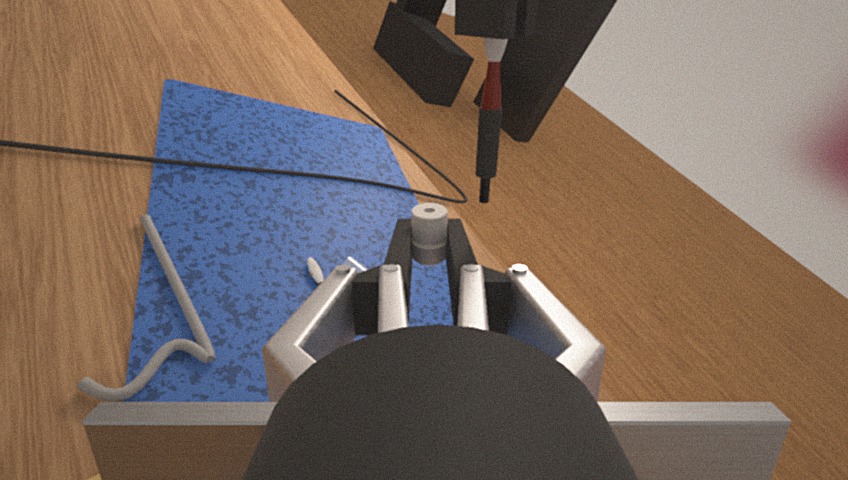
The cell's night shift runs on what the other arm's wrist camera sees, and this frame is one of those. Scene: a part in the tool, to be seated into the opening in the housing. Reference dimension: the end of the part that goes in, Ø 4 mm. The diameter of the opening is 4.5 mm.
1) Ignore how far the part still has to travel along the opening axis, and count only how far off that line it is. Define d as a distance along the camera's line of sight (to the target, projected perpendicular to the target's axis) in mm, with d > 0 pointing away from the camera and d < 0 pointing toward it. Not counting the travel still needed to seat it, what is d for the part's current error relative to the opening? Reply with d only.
-2
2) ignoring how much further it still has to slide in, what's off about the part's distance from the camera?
it's too close
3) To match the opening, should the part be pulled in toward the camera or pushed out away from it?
Pushed out
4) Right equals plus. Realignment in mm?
-22 mm
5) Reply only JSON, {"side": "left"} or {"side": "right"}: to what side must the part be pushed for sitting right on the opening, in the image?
{"side": "left"}
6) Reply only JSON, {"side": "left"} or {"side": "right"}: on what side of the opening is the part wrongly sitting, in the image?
{"side": "right"}
